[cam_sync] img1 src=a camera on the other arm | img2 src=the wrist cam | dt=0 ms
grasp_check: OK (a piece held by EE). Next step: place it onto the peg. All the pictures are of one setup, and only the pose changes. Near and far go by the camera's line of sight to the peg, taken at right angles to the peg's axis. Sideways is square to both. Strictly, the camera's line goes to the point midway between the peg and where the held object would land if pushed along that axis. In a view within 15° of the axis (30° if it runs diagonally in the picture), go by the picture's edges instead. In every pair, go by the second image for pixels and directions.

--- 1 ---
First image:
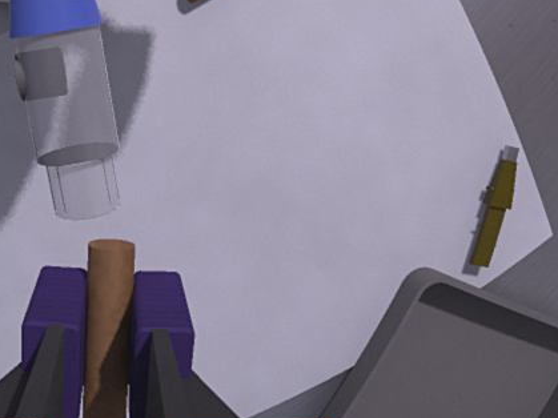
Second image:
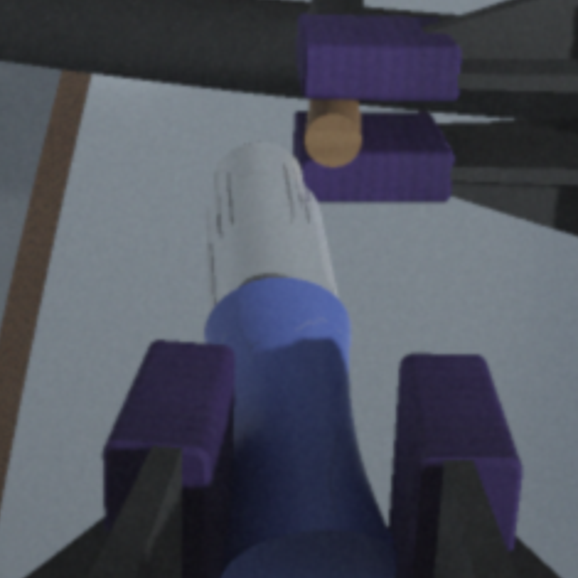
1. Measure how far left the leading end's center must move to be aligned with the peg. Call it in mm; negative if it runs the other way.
-10.0
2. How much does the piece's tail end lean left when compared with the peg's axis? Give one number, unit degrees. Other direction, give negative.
-9
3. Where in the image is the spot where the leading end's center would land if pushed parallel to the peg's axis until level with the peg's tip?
(259, 167)

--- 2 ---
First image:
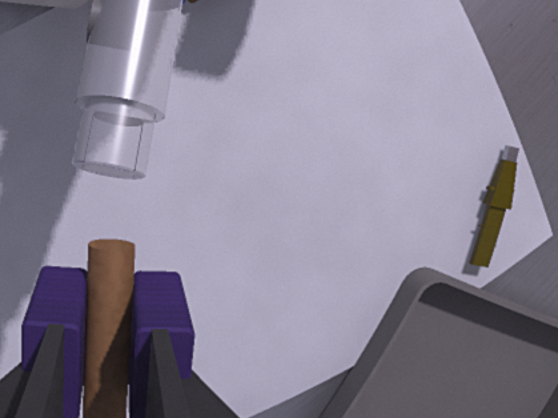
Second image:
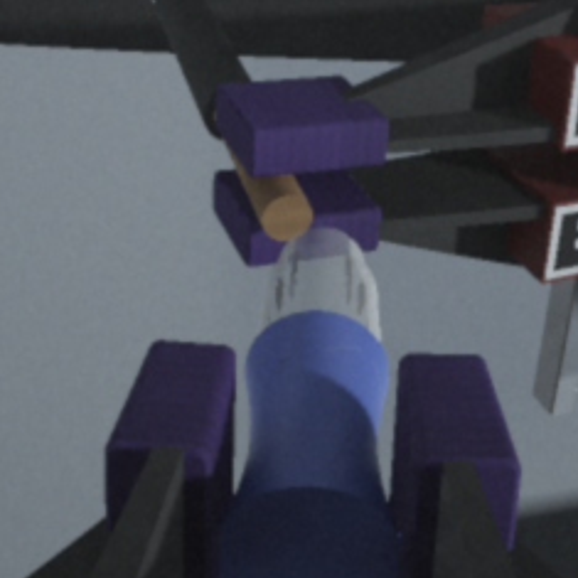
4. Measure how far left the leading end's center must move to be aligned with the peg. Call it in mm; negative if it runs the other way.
+1.3
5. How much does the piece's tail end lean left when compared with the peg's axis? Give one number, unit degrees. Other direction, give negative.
+11
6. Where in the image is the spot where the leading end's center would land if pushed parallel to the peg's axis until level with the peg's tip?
(299, 223)

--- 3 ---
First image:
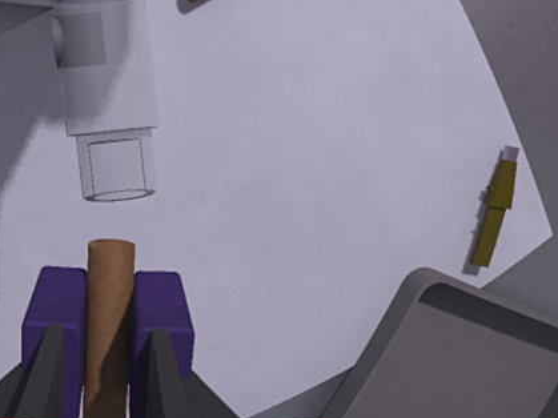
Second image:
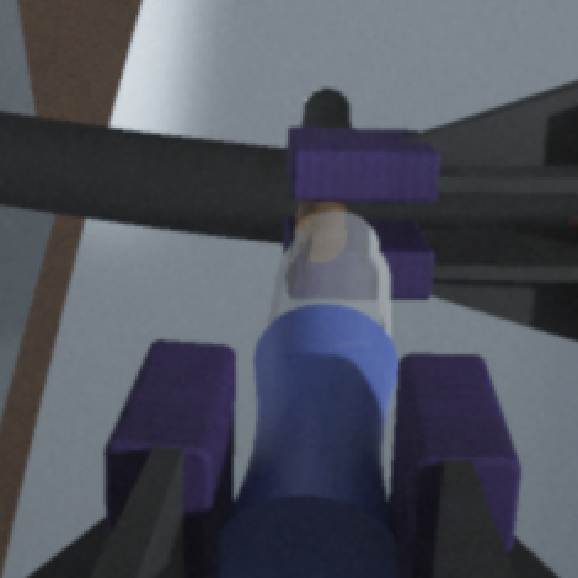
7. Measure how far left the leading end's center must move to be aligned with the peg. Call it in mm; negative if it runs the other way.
+2.4
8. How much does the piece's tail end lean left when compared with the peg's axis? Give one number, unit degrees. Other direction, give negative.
+2
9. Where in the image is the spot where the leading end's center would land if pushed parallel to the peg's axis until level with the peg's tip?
(336, 232)

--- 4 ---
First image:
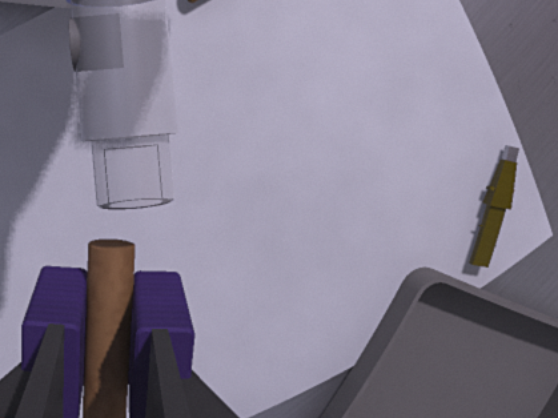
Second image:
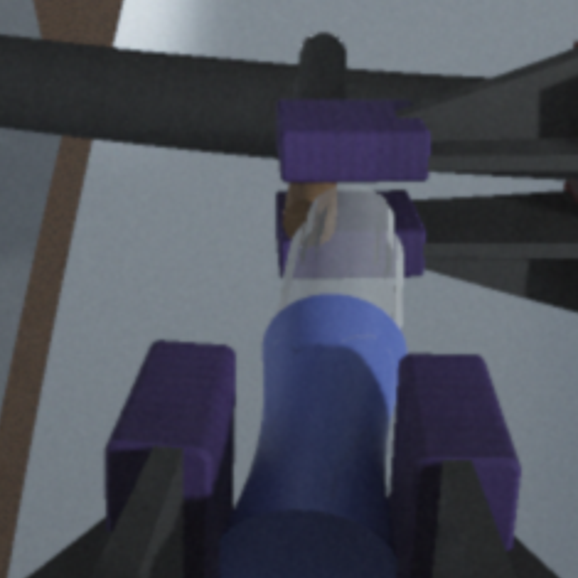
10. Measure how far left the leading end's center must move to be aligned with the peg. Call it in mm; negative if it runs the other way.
+6.1
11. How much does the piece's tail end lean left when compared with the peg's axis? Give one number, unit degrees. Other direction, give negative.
+3
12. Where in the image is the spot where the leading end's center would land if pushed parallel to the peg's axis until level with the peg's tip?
(350, 202)
